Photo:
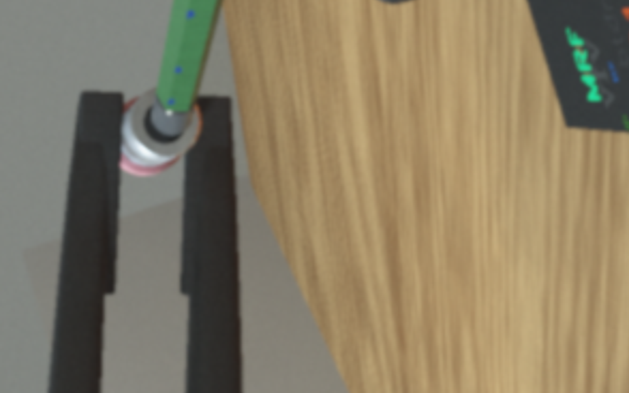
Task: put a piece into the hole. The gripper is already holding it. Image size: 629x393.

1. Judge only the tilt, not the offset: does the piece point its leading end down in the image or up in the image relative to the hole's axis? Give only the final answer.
down
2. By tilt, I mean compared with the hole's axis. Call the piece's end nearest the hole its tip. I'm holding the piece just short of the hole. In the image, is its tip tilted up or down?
Down
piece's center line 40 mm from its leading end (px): (190, 33)
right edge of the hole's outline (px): (187, 122)
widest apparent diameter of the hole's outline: 44 px
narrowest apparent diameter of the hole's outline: 43 px
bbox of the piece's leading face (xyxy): [157, 103, 186, 131]
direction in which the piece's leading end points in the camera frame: [-0.15, 0.43, 0.89]
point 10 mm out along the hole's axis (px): (170, 118)
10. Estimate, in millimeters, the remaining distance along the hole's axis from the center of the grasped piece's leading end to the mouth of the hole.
Hard to tell when looking along the axis: about 9 to 37 mm. A side view would help.
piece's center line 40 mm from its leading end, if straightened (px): (197, 98)
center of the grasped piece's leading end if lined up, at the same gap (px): (171, 117)
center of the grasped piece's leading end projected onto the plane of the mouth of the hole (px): (165, 122)
